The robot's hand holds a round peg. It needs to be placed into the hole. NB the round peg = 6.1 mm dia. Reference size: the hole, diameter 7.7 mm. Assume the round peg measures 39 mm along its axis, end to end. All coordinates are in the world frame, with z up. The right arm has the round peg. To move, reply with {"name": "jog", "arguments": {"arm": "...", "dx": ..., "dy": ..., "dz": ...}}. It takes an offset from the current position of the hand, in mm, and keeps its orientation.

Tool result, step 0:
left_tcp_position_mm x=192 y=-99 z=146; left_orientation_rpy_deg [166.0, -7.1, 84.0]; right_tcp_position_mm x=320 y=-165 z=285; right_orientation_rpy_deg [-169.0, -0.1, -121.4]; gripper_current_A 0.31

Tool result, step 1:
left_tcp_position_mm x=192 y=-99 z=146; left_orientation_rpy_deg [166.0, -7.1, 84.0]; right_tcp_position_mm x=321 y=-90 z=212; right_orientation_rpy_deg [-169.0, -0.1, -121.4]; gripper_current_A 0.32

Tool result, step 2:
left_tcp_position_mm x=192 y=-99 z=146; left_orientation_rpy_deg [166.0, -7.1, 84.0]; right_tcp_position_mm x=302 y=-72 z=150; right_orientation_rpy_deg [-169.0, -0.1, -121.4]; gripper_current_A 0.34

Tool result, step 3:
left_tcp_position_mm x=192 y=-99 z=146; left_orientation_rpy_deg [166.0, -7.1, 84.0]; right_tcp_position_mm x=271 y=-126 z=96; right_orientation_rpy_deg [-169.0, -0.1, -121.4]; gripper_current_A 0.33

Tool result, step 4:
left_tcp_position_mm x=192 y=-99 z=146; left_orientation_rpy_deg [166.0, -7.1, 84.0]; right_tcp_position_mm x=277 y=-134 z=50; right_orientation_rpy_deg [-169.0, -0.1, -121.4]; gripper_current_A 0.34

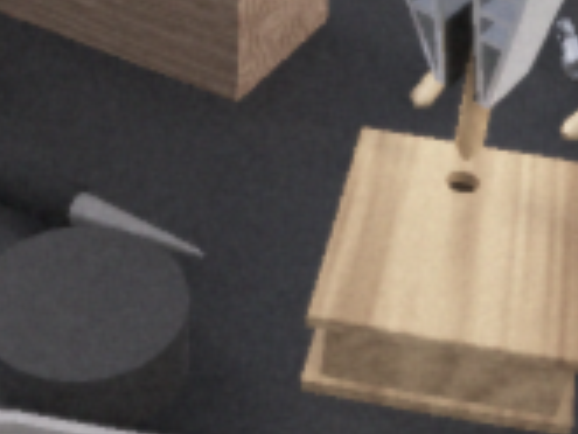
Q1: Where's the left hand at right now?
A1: x=192 y=-99 z=146
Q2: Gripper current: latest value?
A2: 0.34 A
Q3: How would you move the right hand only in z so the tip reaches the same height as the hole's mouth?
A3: {"name": "jog", "arguments": {"arm": "right", "dx": 0, "dy": 0, "dz": -6}}
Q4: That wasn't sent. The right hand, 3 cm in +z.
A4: {"name": "jog", "arguments": {"arm": "right", "dx": 0, "dy": 0, "dz": 30}}
